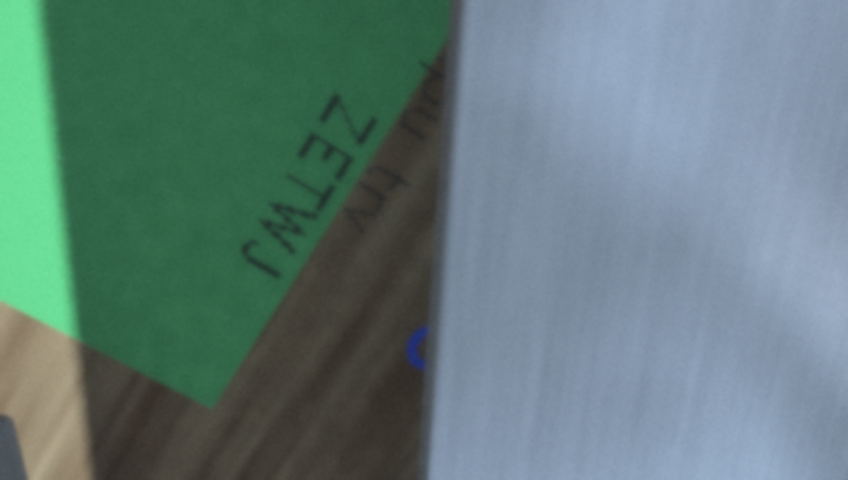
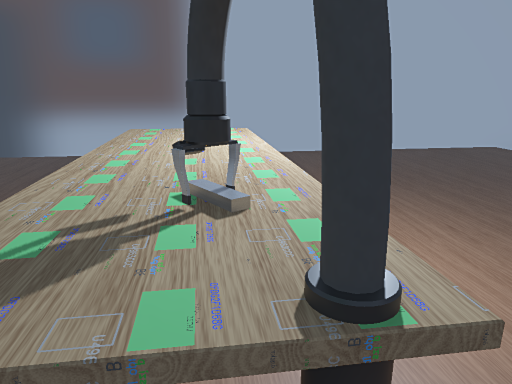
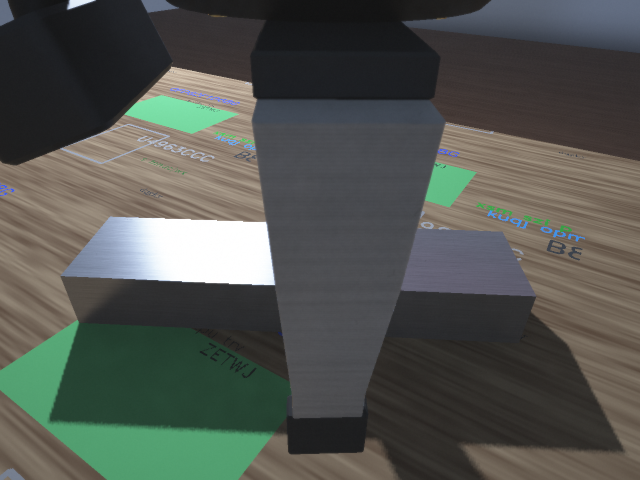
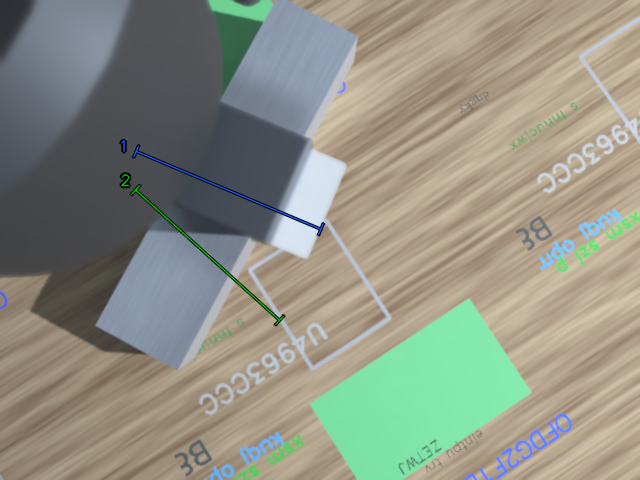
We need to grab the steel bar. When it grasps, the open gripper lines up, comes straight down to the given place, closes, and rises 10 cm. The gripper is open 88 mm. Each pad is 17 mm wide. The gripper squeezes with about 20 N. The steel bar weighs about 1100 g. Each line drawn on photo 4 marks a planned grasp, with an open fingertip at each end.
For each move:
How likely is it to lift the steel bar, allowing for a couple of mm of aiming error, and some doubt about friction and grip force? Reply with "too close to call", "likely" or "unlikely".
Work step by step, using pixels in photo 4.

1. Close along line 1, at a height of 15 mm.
Open fingertips: (136, 151) and (320, 229)
Way in: clear.
The fingers overlap it by 7 mm from their tips.
Width at the pads: 40 mm
Once gripped, the pads press on it about 5° from head-on.
Weight: about 1100 g
Center of mass: (234, 183), 4 mm horizontally from the middle of where it's gripped
The pads can hold that.
Answer: likely
